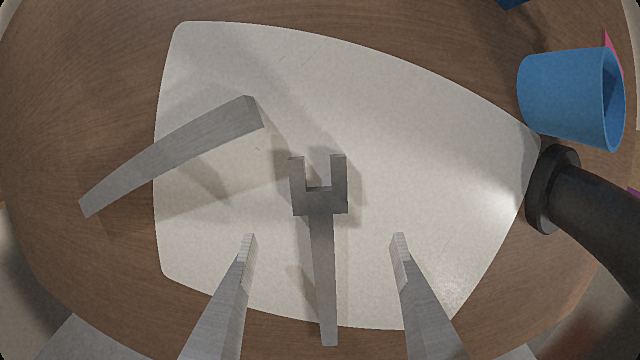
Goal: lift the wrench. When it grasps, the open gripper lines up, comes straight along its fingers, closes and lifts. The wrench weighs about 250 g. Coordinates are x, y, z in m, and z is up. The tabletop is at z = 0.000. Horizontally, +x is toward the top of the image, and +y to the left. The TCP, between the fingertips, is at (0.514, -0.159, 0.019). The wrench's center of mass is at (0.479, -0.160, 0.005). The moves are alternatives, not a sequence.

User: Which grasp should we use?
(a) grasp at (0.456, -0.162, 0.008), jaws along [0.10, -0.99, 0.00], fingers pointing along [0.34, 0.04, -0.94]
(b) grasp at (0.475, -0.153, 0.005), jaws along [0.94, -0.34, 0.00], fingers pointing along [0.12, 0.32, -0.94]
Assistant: (a)

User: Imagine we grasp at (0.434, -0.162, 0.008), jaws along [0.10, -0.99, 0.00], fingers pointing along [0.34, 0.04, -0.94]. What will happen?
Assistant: It's held firmly, and lifts cleanly.
